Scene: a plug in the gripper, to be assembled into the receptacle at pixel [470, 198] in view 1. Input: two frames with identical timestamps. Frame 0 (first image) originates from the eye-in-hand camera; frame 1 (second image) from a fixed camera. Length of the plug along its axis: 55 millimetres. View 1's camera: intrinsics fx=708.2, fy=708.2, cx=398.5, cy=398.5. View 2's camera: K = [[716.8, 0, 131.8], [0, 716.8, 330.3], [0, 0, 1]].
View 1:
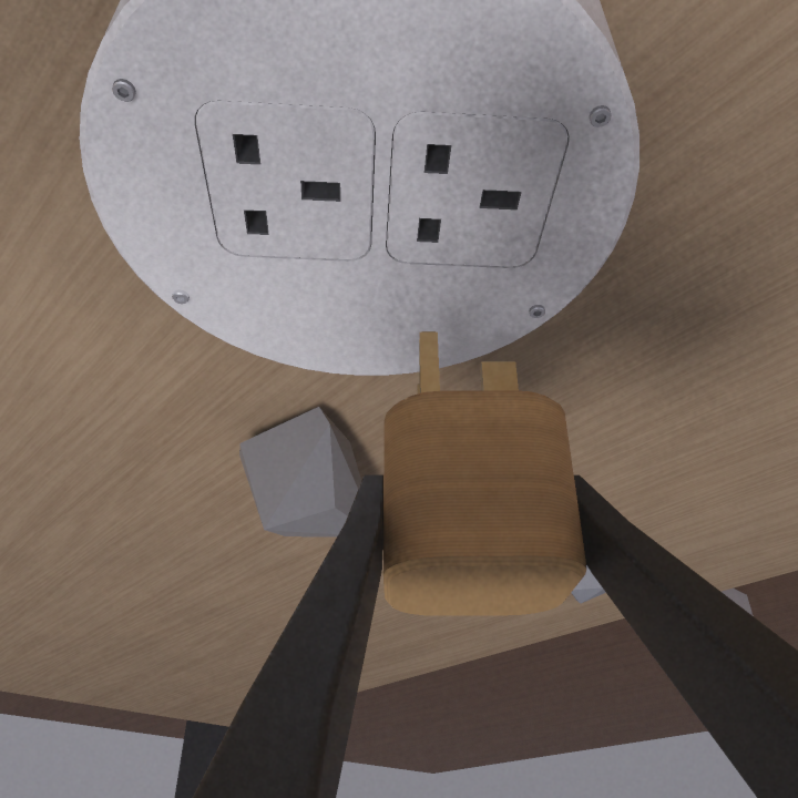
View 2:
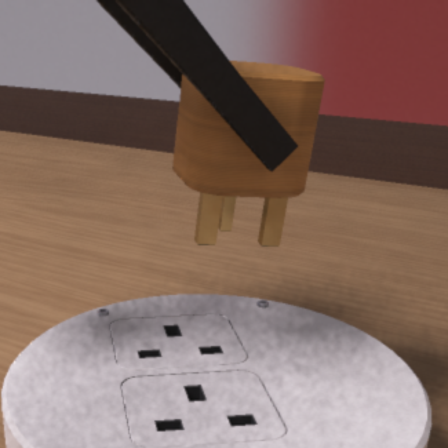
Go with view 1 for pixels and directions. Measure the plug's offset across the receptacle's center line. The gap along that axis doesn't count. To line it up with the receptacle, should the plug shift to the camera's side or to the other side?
the camera's side
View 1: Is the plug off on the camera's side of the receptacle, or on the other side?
the other side
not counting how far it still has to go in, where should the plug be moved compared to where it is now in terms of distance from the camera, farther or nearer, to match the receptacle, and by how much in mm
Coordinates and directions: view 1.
nearer, 16.8 mm
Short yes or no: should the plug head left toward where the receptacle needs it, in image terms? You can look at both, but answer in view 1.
No
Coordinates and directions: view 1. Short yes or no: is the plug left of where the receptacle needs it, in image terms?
Yes
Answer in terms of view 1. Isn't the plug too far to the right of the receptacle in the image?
No
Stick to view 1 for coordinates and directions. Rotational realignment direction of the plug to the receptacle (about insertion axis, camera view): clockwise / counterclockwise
clockwise
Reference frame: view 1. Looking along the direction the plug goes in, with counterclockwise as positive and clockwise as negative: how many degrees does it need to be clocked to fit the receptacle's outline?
-3°
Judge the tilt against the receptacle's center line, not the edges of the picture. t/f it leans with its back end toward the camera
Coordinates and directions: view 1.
false
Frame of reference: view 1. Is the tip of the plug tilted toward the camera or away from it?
toward
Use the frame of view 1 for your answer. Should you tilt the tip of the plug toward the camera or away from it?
away
